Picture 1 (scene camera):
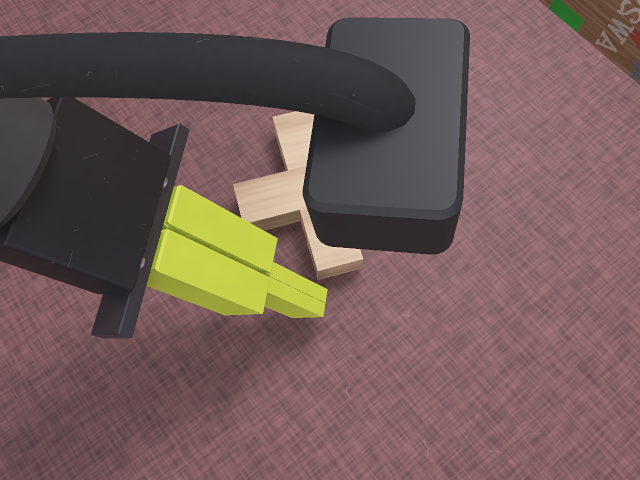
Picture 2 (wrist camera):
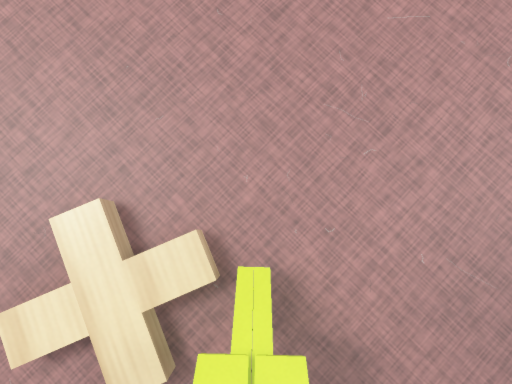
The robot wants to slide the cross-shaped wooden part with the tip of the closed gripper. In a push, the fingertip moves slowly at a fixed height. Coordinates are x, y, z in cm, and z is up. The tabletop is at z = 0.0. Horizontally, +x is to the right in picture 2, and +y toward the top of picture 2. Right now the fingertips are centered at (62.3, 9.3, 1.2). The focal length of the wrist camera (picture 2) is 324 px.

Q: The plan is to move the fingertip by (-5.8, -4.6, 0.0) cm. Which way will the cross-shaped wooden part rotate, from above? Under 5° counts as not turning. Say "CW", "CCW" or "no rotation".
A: CW

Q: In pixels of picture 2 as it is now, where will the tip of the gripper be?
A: (130, 382)

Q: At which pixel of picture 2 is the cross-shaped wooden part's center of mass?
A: (113, 294)

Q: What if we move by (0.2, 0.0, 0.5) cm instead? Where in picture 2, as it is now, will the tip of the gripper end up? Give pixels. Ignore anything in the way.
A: (257, 282)
